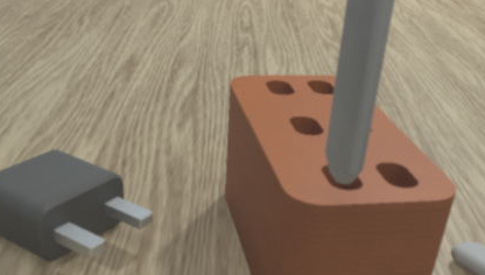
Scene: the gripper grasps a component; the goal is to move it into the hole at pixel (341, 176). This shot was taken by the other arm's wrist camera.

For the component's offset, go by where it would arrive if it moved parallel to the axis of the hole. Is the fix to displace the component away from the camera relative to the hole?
Yes
